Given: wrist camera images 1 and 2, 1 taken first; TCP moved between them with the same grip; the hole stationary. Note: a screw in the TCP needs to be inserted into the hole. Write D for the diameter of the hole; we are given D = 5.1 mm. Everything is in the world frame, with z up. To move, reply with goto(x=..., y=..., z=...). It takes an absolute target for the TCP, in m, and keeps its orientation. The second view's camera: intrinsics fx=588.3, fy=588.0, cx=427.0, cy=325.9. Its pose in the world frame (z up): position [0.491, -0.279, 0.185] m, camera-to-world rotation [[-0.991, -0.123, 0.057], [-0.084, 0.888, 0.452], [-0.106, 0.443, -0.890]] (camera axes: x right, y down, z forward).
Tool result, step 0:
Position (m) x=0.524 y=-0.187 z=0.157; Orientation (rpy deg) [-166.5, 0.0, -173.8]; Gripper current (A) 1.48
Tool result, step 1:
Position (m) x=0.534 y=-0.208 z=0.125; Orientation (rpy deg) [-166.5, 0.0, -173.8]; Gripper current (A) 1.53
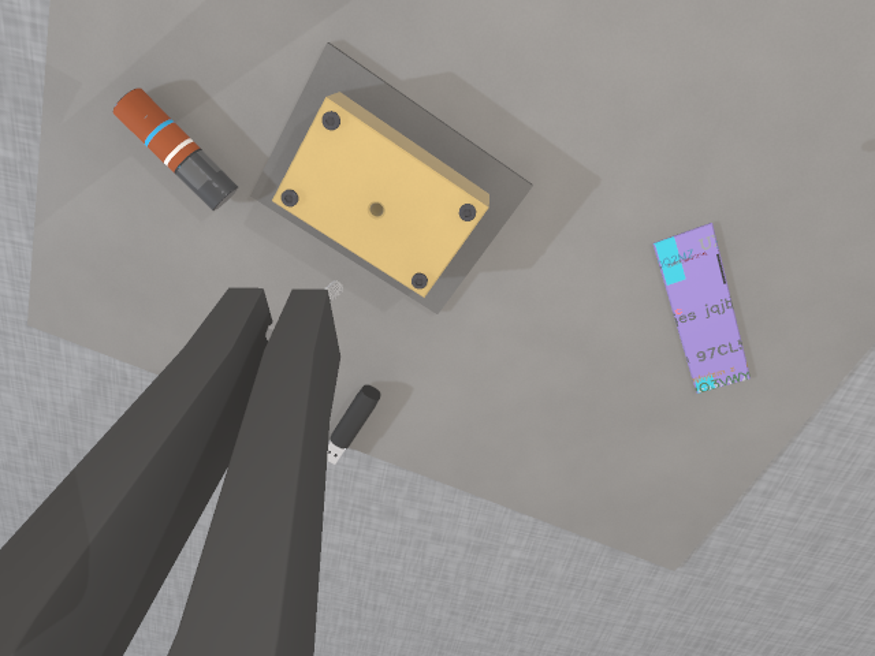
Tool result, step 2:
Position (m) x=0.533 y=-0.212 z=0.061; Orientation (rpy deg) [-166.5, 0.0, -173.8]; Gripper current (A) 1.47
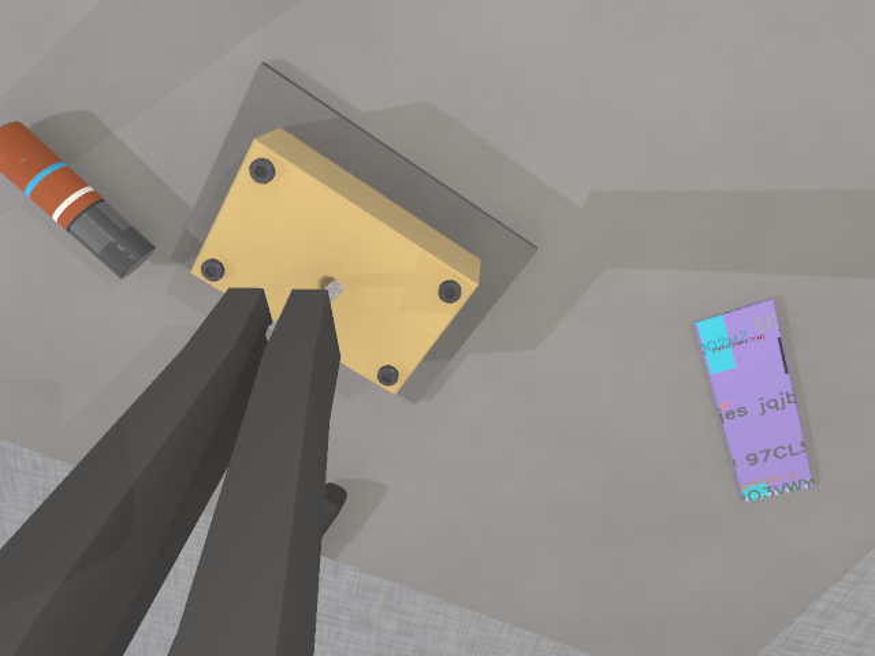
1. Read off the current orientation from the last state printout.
[-166.5, 0.0, -173.8]

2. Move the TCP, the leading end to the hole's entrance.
goto(x=0.536, y=-0.211, z=0.059)

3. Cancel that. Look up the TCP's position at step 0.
x=0.524 y=-0.187 z=0.157

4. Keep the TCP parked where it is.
goto(x=0.533, y=-0.212, z=0.061)
